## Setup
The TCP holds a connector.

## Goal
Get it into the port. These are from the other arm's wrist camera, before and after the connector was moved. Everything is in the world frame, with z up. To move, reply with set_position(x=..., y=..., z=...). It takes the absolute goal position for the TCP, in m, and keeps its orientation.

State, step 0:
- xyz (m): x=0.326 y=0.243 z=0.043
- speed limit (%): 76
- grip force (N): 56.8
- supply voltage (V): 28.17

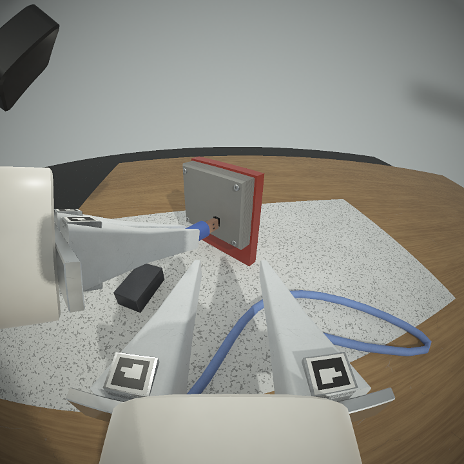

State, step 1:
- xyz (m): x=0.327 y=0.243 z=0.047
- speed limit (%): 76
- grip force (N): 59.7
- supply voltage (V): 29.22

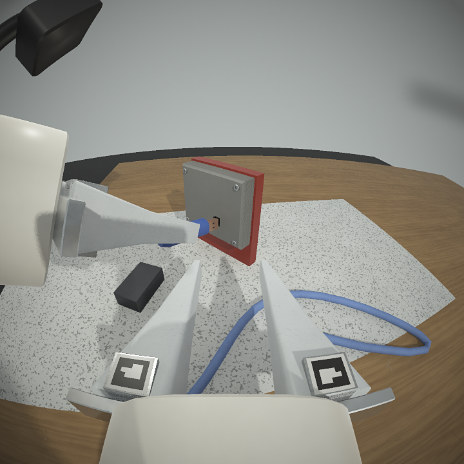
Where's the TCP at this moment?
x=0.327 y=0.243 z=0.047
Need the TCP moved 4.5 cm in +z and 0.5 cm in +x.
set_position(x=0.332, y=0.243, z=0.092)
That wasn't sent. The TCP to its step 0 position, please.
set_position(x=0.326, y=0.243, z=0.043)
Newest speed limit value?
76%
